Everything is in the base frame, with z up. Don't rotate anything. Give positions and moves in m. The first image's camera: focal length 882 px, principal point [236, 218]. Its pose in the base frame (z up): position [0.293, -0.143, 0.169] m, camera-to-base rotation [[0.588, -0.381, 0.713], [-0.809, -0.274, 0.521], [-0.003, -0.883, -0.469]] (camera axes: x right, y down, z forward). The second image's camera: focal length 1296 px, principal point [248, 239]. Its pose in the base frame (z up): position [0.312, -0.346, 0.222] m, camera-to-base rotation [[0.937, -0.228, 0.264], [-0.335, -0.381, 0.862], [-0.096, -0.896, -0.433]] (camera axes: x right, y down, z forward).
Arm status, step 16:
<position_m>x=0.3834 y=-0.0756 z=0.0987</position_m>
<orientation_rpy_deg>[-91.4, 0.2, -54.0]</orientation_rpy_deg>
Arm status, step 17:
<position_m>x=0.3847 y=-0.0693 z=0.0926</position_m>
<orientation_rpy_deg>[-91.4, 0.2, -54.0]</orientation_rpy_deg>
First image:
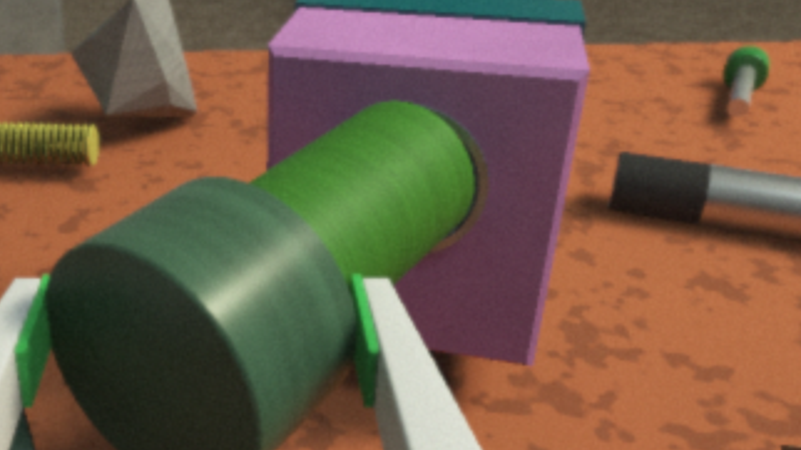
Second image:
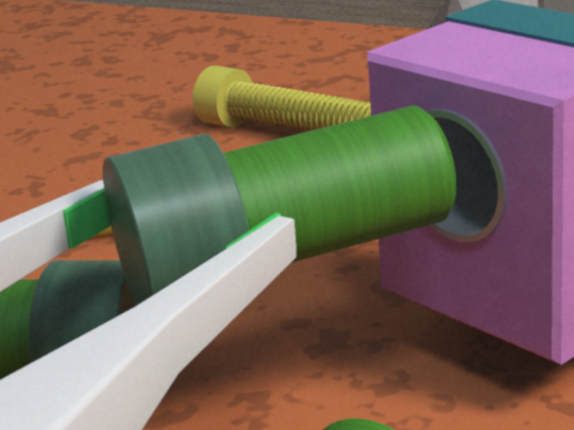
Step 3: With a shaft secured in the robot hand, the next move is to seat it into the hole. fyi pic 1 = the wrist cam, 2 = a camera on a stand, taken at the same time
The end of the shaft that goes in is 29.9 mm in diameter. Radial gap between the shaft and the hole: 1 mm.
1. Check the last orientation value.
[-91.4, 0.2, -54.0]
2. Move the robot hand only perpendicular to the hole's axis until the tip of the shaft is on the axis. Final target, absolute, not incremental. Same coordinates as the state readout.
x=0.3842 y=-0.0679 z=0.0856
